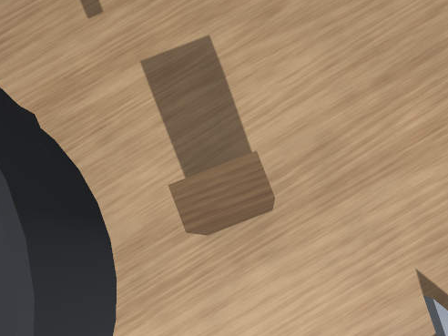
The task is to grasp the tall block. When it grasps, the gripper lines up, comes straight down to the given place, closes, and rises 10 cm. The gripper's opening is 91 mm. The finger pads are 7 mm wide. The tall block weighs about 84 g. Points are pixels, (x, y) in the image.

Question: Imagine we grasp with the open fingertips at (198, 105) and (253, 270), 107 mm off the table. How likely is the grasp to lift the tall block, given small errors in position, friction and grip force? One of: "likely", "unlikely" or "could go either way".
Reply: could go either way
